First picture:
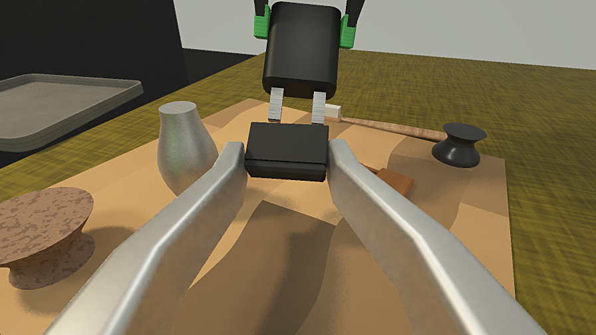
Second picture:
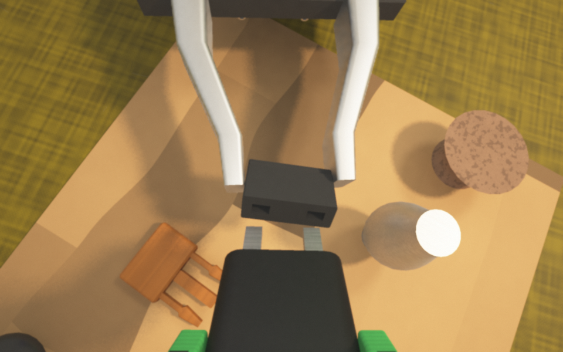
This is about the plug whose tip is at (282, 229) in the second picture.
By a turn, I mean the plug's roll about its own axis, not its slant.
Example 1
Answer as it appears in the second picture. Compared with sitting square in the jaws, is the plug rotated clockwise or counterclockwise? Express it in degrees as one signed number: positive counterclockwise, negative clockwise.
-2
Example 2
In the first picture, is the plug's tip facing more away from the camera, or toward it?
toward
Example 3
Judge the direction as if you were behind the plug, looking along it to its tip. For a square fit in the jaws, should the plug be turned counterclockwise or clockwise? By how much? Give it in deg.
2 deg counterclockwise
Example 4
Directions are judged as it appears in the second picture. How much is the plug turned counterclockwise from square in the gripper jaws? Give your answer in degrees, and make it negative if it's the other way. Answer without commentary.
-2
